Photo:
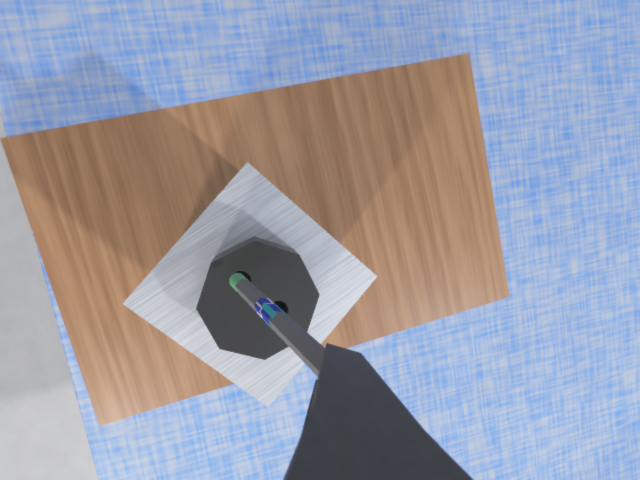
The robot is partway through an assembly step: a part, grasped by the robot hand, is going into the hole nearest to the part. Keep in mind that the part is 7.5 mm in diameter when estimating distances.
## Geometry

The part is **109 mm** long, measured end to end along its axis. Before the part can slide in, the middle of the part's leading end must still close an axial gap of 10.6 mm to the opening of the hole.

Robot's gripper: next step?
Tilt the part's back end 17.4° to the left and 6.1° toward the top of the picture, pivoting on its leading end. Move the part 1.9 mm to the right and 2.6 mm toward the bottom of the picture. Then guide it straight in.
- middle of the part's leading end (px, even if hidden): [236, 279]
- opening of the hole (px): [240, 280]
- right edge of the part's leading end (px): [241, 279]
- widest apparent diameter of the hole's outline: 20 px
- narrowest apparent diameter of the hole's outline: 19 px
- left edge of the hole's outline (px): [230, 281]
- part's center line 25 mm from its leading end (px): [252, 295]
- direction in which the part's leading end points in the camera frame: [-0.49, -0.19, 0.85]
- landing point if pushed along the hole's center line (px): [236, 275]
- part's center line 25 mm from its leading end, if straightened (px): [234, 291]
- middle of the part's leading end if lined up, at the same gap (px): [240, 284]
